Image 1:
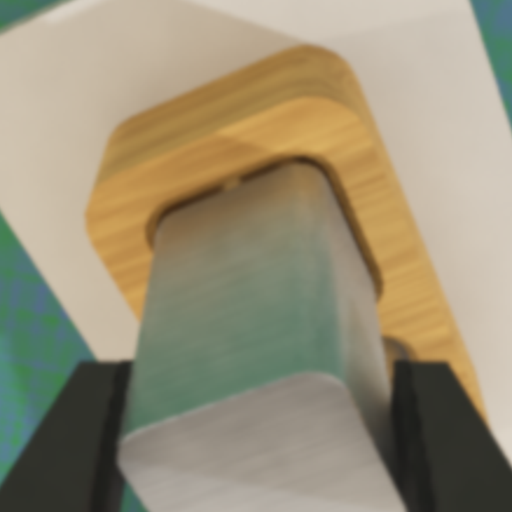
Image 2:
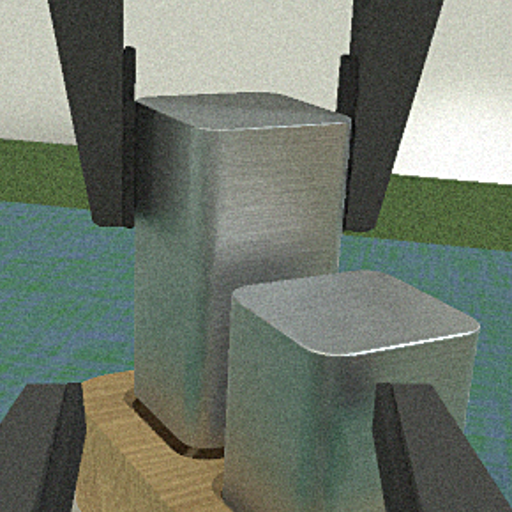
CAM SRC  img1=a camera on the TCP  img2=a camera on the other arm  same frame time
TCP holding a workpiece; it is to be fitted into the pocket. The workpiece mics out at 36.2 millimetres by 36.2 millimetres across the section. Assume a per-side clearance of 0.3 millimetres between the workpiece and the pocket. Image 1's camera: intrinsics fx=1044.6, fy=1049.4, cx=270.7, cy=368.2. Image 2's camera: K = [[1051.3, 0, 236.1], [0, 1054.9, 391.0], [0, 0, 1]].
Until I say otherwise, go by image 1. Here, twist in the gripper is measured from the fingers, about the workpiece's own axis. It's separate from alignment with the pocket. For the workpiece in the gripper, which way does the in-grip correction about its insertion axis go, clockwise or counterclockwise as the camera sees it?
clockwise

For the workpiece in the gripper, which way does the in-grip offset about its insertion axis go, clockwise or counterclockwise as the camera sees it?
counterclockwise
